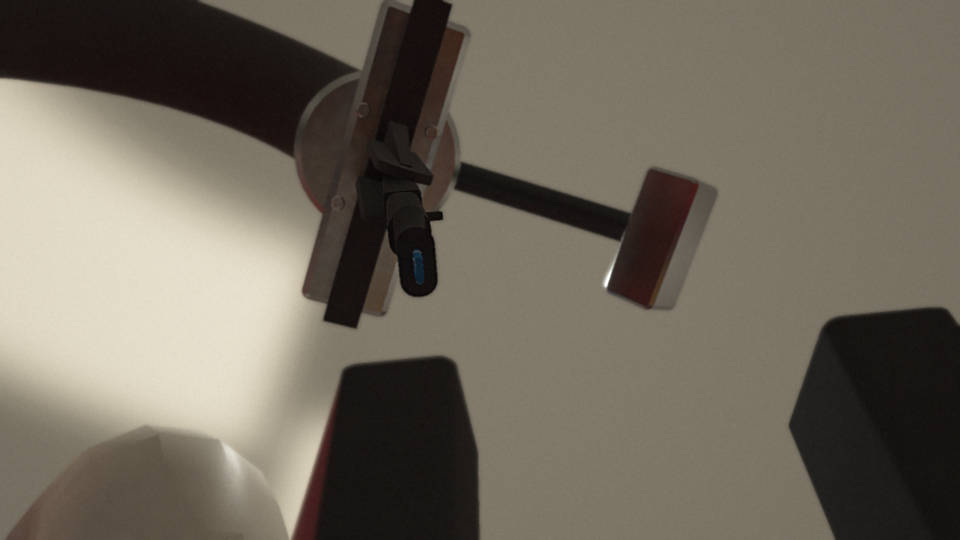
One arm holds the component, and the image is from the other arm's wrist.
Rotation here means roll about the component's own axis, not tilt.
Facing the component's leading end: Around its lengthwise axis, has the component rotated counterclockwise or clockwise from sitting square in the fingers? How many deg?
counterclockwise, 21.7 degrees
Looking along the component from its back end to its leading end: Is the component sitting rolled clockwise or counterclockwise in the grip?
clockwise
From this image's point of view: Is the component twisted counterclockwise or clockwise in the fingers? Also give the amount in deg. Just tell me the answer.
counterclockwise, 21.7 degrees
